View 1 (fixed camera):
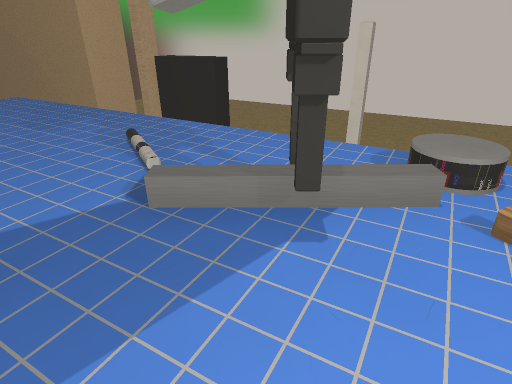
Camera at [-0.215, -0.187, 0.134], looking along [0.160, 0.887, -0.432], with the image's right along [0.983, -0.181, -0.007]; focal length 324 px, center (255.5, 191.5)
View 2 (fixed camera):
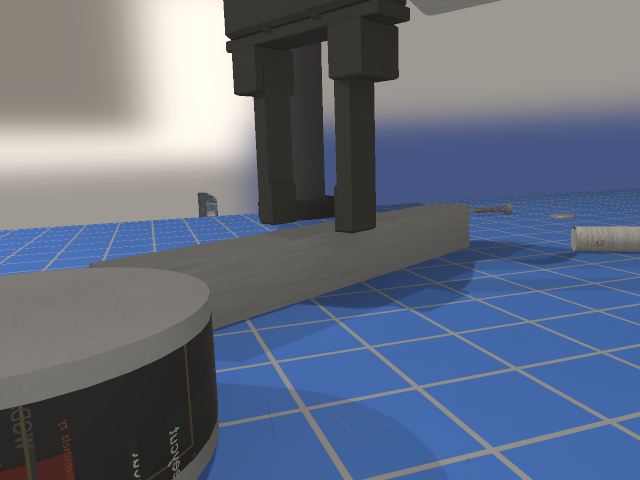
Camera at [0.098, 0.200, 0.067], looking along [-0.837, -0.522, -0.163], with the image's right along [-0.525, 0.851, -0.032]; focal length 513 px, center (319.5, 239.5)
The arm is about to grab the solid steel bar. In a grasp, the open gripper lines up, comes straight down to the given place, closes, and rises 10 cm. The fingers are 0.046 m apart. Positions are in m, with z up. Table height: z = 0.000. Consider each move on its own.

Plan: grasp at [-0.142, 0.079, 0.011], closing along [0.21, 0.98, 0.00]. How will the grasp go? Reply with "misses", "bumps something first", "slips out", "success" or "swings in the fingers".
bumps something first

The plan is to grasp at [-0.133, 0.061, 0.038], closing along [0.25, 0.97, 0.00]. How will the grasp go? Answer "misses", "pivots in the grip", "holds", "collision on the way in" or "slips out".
misses
